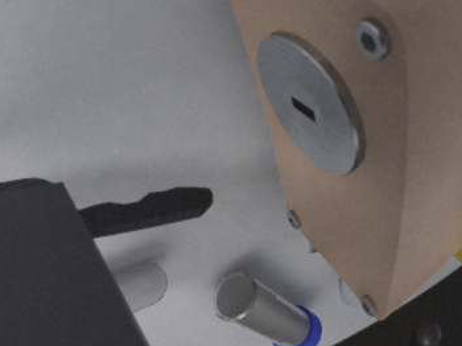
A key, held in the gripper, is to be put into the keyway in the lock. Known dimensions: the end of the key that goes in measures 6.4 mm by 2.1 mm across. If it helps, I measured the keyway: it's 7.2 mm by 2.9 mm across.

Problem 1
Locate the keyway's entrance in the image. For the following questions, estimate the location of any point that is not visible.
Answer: x=303, y=108
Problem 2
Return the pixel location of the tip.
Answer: x=211, y=196
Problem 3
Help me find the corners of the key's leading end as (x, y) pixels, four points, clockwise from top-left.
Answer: x=209, y=188, x=213, y=195, x=212, y=204, x=209, y=197
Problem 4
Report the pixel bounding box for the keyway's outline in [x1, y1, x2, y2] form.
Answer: [290, 95, 316, 123]
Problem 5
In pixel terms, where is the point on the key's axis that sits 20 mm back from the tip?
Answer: x=100, y=219
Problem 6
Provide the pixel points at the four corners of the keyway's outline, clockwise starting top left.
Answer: x=290, y=95, x=314, y=111, x=316, y=123, x=293, y=106
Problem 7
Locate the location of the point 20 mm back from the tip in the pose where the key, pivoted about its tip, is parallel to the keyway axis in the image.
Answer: x=113, y=255
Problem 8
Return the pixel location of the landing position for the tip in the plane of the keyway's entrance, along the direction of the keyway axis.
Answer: x=317, y=122
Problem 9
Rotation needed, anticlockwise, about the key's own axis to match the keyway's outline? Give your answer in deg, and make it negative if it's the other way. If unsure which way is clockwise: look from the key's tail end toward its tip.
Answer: 2
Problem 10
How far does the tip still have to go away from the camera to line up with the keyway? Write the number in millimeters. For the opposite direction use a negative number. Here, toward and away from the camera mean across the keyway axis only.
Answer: 2.4
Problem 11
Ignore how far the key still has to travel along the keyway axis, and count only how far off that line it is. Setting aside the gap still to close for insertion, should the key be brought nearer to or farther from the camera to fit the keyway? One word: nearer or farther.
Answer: farther
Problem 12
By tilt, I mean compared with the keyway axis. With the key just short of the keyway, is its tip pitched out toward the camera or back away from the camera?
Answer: Back away from the camera
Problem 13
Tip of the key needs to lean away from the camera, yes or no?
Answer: No
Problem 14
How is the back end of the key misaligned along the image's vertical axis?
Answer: Tilted up
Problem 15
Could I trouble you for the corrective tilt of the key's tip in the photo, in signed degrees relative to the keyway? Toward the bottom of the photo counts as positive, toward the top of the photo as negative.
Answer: -19°
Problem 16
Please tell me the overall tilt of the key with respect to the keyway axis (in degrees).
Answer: 21°
